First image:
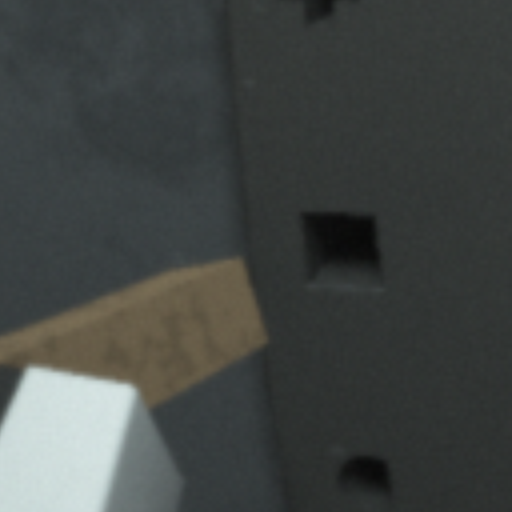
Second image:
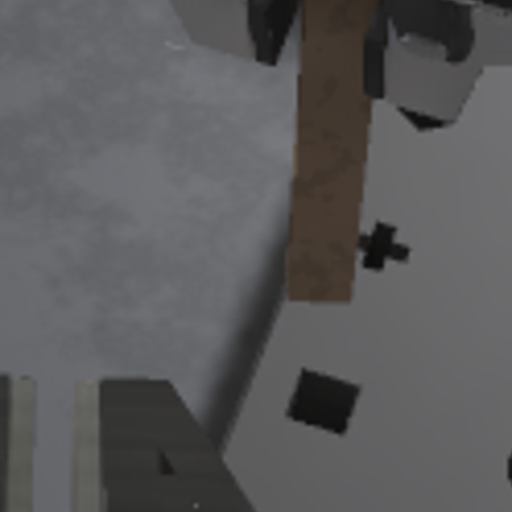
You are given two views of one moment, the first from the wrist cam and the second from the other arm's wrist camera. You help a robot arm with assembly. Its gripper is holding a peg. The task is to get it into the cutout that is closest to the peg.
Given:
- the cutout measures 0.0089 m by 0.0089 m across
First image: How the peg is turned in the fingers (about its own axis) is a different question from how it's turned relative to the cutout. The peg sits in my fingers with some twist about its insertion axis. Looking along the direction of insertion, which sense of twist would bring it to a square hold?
Clockwise
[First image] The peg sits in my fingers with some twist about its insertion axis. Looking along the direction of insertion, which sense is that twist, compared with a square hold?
Counterclockwise
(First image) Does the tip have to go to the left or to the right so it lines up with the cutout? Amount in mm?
5.0 mm right
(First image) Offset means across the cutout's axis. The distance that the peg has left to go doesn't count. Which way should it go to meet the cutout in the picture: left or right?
Right
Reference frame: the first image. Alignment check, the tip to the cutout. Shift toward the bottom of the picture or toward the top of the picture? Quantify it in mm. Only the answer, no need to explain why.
2.3 mm down
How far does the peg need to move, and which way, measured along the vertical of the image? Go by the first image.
2.3 mm toward the bottom
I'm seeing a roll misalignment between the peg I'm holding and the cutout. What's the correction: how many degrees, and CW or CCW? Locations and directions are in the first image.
15.6° CW
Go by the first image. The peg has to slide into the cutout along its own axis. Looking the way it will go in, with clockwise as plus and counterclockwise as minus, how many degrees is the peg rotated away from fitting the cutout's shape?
-15.6°
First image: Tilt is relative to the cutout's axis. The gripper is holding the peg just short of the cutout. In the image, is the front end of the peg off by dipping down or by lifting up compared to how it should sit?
down
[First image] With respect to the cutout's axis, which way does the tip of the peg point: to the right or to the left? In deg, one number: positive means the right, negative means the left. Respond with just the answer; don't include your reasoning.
7.1
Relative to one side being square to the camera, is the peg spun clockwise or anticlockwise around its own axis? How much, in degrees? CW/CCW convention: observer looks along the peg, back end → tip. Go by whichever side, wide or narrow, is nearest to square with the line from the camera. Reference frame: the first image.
13.2° clockwise
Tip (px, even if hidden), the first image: [220, 305]
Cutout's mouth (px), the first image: [340, 251]
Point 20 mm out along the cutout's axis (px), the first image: [284, 316]
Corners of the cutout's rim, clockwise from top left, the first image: [299, 213], [374, 216], [382, 289], [308, 285]
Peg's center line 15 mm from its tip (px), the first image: [141, 343]
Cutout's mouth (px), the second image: [322, 401]
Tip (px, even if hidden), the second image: [318, 282]
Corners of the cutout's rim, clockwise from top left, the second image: [302, 369], [360, 387], [343, 435], [285, 416]
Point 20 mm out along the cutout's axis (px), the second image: [343, 325]
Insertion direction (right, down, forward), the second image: [0.04, 0.51, 0.86]
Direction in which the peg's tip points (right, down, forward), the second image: [0.10, 0.64, 0.76]
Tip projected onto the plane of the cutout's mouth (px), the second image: [296, 378]
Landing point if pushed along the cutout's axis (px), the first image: [297, 228]
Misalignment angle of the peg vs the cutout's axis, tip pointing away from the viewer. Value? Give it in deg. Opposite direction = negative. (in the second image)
-7.3
